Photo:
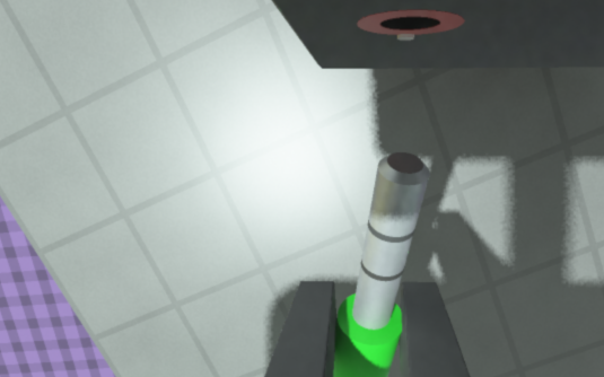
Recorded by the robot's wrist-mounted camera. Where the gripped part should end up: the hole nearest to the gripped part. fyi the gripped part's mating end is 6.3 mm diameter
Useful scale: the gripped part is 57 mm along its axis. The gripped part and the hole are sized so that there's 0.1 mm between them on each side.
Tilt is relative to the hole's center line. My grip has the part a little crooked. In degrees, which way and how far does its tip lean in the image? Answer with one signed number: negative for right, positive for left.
-9°

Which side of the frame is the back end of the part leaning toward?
Left

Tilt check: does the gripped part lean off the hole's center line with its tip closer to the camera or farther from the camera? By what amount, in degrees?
Closer, 30°

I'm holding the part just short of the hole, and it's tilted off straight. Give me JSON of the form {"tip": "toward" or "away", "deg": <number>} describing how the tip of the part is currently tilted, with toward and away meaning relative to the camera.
{"tip": "toward", "deg": 30}
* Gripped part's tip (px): (405, 162)
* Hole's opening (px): (410, 23)
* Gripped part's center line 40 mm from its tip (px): (363, 350)
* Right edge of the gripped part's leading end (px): (423, 165)
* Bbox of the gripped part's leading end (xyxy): [387, 152, 423, 173]
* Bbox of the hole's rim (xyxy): [379, 15, 440, 29]
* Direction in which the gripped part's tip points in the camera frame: [0.11, -0.66, -0.75]
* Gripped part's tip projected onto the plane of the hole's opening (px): (410, 23)
